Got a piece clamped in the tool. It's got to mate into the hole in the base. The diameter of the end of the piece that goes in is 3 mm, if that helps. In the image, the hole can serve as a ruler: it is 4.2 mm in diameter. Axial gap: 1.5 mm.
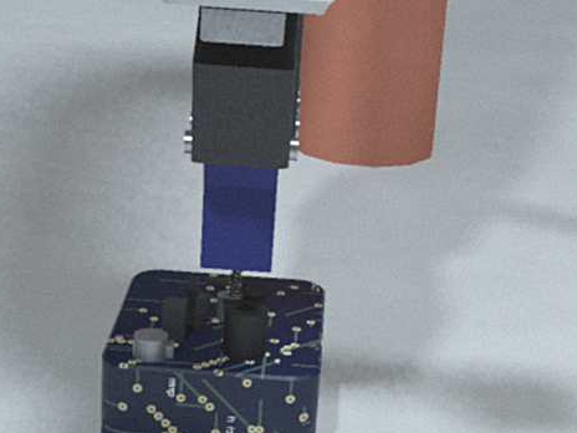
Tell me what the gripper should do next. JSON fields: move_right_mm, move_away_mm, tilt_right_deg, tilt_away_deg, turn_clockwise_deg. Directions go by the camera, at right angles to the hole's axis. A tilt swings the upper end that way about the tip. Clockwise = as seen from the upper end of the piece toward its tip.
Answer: {"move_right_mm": 2.9, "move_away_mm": -1.7, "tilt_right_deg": -4, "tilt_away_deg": -19, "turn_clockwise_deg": 0}

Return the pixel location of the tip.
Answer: (233, 297)

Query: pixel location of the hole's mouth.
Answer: (246, 308)

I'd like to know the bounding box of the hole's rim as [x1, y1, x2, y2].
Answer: [236, 304, 255, 311]

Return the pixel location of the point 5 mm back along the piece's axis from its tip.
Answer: (236, 275)

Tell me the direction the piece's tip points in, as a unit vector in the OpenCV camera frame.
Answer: [-0.13, 0.99, 0.07]

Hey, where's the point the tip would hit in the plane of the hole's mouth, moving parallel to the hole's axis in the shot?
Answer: (233, 304)

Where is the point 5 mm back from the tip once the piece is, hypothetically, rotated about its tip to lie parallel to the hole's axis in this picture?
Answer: (234, 276)
